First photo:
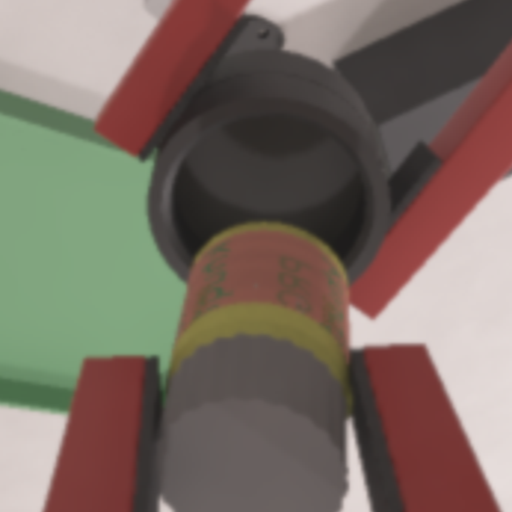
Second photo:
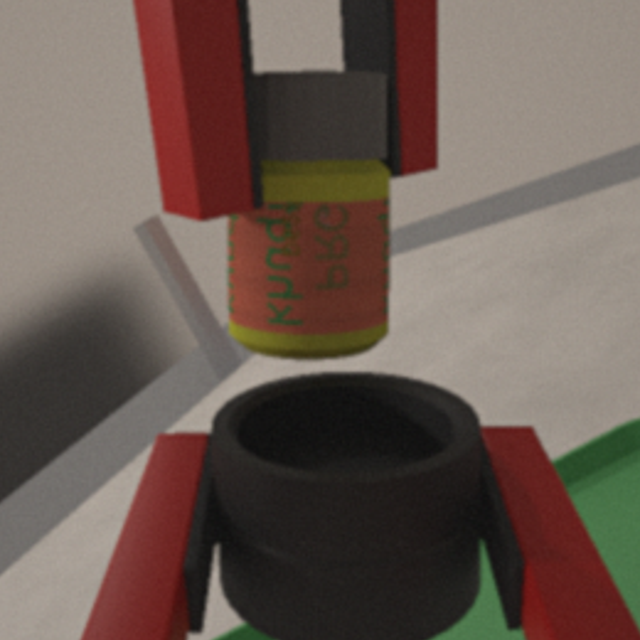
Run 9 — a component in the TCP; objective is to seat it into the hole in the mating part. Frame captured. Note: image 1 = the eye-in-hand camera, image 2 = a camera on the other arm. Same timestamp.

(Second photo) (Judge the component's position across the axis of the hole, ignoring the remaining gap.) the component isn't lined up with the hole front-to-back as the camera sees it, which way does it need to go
forward, toward the camera

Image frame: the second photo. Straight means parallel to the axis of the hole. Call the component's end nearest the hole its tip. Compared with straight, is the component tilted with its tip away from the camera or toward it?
It's tilted with its tip toward the camera.

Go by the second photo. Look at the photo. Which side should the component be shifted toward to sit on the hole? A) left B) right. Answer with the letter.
B

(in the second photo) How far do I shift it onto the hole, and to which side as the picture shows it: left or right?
4.9 mm to the right

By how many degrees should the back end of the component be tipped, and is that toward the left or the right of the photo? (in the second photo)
2°, toward the left.

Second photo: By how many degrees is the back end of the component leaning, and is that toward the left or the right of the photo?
2°, toward the right.

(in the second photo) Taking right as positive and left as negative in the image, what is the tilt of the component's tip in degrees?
-2°
